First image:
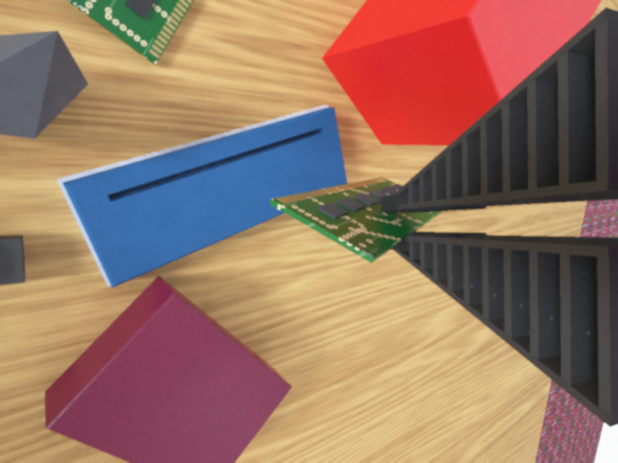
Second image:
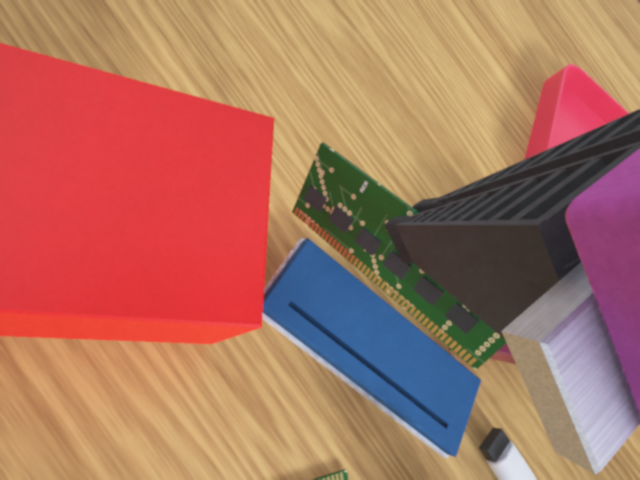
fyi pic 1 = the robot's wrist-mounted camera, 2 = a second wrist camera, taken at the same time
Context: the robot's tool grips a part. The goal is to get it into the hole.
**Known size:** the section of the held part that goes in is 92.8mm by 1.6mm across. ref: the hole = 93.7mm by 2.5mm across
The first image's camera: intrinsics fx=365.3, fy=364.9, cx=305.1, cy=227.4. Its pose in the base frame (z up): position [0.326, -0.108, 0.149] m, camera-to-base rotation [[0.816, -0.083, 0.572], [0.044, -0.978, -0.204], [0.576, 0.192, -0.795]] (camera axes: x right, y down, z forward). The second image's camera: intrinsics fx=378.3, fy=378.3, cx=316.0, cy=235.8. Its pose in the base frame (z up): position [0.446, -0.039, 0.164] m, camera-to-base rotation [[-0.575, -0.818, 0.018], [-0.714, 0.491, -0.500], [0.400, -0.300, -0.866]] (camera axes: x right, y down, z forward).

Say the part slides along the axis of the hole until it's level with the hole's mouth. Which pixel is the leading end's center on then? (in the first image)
(300, 180)
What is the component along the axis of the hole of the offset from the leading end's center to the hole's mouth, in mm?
28
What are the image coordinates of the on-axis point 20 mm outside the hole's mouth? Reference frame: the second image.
(398, 367)
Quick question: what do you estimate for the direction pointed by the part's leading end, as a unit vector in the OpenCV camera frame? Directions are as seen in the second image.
[-0.36, 0.74, 0.57]
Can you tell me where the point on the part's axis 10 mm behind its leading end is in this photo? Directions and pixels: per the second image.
(386, 264)
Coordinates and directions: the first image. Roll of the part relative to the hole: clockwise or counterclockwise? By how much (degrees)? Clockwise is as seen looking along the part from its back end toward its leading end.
20° clockwise
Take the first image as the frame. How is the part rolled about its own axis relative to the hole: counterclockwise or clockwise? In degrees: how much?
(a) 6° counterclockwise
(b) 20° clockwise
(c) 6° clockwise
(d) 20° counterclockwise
b
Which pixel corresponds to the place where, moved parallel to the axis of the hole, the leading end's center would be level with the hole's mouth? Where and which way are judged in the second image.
(341, 294)
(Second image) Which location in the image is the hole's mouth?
(371, 367)
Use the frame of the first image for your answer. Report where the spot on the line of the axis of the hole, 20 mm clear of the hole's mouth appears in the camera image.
(255, 161)
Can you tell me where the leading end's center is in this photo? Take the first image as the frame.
(340, 186)
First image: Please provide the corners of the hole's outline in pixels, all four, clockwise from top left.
(112, 193), (319, 128), (320, 133), (115, 200)
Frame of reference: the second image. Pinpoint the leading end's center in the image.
(374, 282)
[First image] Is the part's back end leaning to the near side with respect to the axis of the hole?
No
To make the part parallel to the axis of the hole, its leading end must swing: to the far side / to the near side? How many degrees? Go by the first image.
26° to the far side
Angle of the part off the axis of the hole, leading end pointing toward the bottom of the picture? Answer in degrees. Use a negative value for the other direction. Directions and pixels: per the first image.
-17
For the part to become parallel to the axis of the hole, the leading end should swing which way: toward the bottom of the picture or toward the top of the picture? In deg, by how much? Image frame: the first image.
17° down
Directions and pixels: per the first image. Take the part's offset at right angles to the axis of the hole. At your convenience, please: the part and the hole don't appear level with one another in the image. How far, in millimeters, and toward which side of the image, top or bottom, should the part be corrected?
Toward the top, 5 mm
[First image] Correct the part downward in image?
No
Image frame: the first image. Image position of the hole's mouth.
(232, 159)
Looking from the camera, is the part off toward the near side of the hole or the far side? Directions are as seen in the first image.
Far side
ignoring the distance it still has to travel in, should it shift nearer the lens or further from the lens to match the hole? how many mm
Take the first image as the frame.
nearer the lens, 34 mm
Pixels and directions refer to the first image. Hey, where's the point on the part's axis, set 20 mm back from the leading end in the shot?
(384, 209)
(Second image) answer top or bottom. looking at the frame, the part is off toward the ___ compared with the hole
top
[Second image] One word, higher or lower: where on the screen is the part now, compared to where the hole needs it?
higher
